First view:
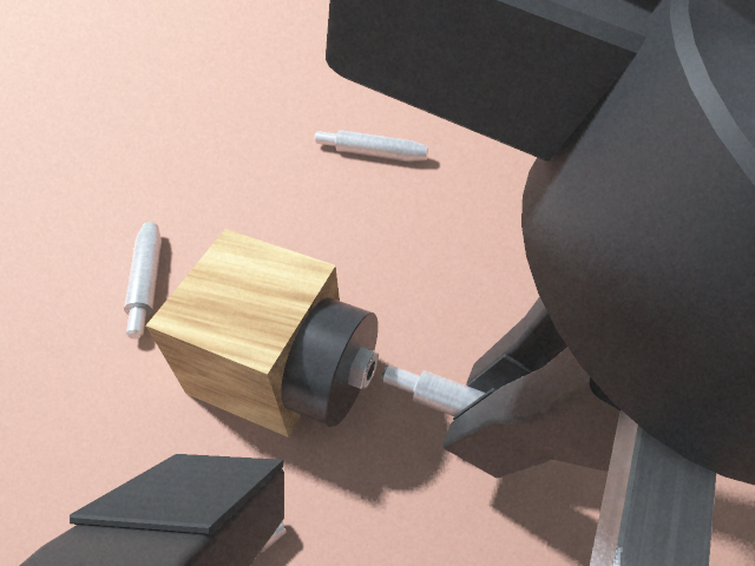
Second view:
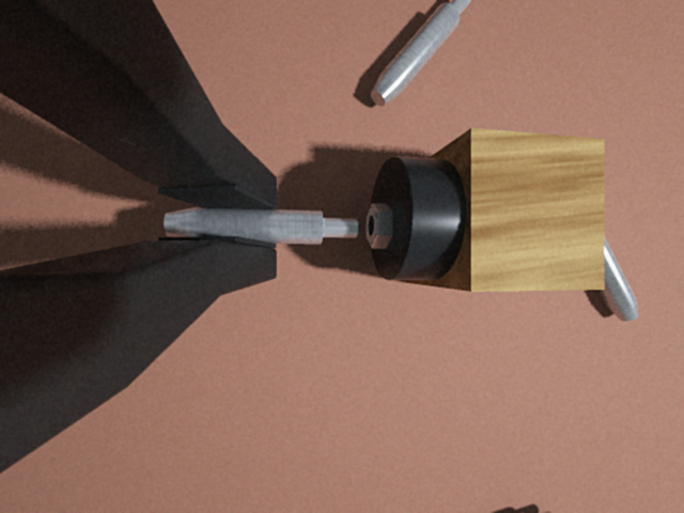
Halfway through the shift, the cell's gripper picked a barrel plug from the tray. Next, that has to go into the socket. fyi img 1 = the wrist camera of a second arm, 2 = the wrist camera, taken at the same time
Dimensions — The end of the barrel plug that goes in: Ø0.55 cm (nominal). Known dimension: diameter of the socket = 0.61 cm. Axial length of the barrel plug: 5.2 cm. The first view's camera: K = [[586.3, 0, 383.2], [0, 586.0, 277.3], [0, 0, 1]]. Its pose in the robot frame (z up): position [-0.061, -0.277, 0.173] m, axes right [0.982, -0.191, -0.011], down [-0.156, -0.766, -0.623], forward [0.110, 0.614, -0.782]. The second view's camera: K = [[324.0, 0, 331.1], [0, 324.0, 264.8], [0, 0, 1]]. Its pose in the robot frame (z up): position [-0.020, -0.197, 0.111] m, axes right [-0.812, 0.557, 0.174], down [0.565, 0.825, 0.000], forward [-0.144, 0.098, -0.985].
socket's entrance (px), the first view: (370, 370)
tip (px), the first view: (384, 372)
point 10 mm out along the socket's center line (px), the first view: (402, 382)
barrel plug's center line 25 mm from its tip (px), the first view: (464, 402)
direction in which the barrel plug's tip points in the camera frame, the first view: [-0.92, -0.30, 0.26]
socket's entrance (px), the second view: (371, 225)
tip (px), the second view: (358, 228)
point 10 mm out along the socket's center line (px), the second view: (337, 225)
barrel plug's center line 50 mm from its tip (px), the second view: (174, 224)
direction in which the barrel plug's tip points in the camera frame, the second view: [0.98, 0.00, 0.17]
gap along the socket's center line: 4.0 mm
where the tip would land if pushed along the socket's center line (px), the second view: (371, 228)
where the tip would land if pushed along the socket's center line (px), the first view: (372, 367)
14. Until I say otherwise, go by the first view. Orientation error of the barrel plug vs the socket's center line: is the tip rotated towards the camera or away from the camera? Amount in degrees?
0 degrees
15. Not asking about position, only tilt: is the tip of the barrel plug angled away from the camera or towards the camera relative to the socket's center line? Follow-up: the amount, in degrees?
0 degrees
